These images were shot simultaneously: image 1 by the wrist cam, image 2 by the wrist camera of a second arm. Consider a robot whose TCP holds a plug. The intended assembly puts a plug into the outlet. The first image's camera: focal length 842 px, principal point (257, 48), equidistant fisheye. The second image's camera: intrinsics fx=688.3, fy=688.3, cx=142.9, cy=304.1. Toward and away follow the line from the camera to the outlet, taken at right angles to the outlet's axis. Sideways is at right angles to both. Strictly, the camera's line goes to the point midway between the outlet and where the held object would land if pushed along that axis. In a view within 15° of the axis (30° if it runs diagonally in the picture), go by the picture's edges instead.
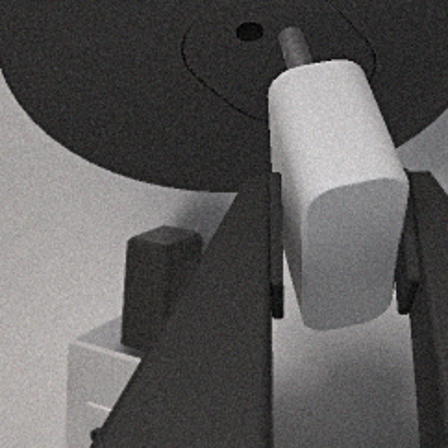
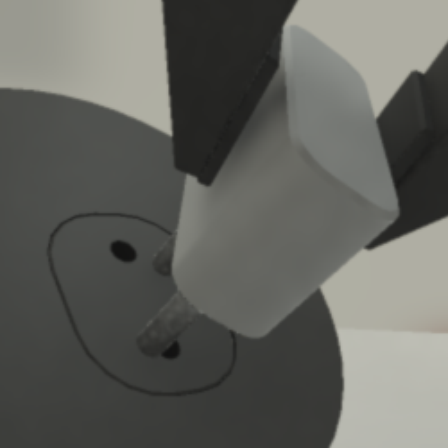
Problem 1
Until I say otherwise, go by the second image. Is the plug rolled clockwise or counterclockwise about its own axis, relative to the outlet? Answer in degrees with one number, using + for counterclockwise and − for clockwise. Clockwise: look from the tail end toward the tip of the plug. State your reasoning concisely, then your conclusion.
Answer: Across its tip, its midline runs from (143, 298) to (165, 311)
Matched to the outlet, that would run from (144, 304) to (164, 305)
So it's rolled about 34° clockwise
So: -34

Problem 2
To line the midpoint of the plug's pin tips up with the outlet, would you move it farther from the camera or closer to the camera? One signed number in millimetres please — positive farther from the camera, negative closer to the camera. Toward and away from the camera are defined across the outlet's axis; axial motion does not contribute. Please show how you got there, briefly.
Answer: The second image: tip at (154, 305), outlet at (144, 296)
The first image: tip at (291, 74), outlet at (281, 60)
Let g be the gap along the axis, d the offset away from the second image's camera, and s the offset to the right in the second image
s ≈ 2.1 mm
In the second image it looks -0.1 mm out along the axis: 0.73 g + 0.68 d - 0.01 s = -0.1
In the first image it looks 2.7 mm out along the axis: 0.74 g - 0.63 d + 0.22 s = 2.7
Solving: g = 1.5 mm, d = -1.8 mm
So: +1.8

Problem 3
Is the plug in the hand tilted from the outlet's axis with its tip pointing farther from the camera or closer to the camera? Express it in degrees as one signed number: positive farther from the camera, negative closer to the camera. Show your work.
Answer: If it were straight, the plug would be seen about 47° from end-on
It's seen about 53° from end-on
Its tail end leans 53 - 47 = 6° farther from the camera, so its tip points closer to the camera
So: -6

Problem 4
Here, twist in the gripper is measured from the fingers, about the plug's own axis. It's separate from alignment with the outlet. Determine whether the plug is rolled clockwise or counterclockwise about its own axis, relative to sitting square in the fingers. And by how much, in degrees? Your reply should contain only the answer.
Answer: 1 degree counterclockwise

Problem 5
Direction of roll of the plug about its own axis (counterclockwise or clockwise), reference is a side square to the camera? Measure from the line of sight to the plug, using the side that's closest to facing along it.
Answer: counterclockwise
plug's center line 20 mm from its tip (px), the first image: (318, 157)
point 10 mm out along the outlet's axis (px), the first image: (286, 103)
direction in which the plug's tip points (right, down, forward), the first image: [-0.19, -0.66, 0.73]
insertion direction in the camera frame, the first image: [-0.08, -0.73, 0.68]
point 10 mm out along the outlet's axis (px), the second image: (171, 256)
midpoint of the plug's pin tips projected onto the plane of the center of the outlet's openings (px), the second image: (150, 310)
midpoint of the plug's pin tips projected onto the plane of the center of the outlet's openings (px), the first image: (290, 68)
